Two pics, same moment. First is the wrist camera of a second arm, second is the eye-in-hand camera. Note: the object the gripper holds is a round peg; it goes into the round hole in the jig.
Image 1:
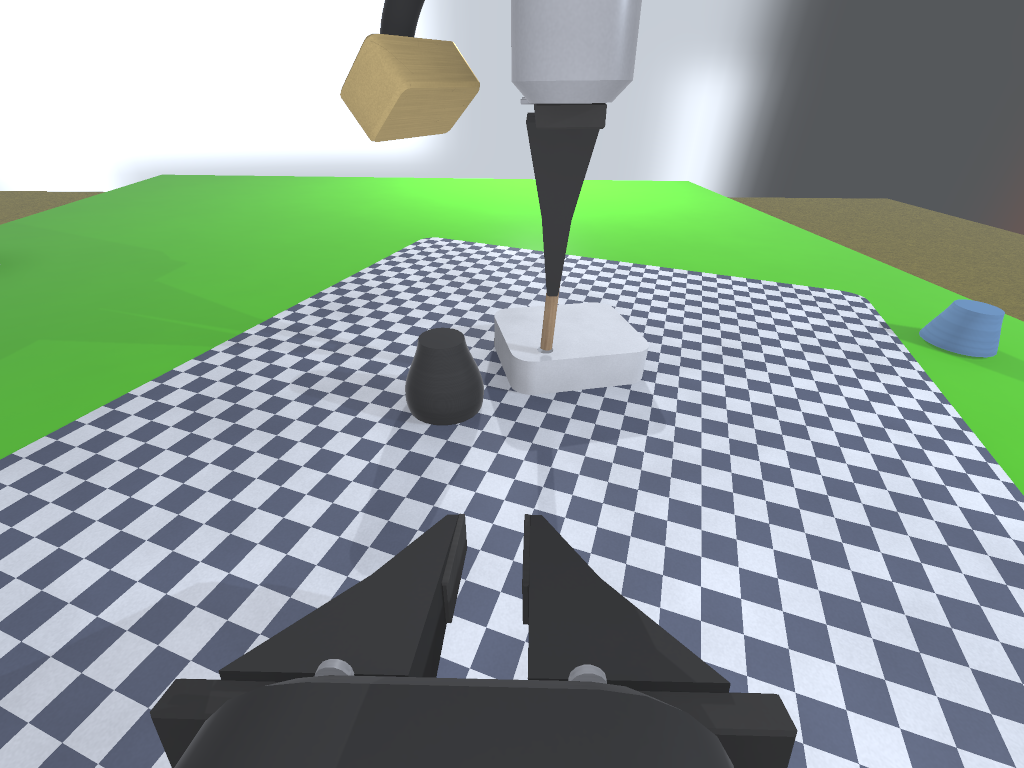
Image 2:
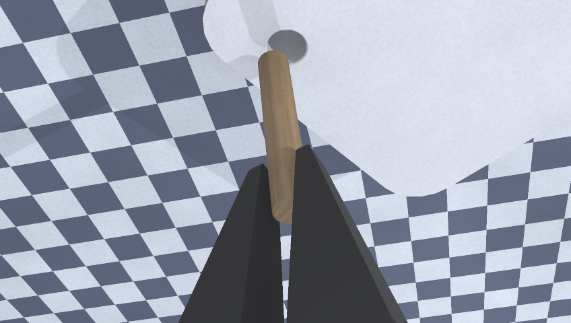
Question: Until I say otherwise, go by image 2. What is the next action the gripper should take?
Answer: Swing the round peg's back end 4° left, pivoting on its tip. Move the round peg 2.7 mm right and 1.7 mm to the near side. Then slide it straight in.
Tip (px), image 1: [546, 347]
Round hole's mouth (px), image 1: [545, 349]
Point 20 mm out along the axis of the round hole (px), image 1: [548, 313]
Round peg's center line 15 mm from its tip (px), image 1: [549, 319]
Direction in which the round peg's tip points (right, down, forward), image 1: [-0.07, 0.86, 0.51]
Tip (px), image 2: [273, 63]
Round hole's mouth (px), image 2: [286, 47]
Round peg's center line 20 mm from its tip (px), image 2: [281, 131]
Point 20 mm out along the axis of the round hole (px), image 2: [288, 112]
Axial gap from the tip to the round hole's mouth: 2.7 mm
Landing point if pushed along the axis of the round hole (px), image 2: [273, 55]
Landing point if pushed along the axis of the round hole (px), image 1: [545, 352]

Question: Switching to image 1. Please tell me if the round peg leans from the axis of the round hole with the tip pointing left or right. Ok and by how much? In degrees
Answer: 2° left

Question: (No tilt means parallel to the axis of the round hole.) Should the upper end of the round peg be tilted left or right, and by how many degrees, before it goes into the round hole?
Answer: Left, 2 degrees
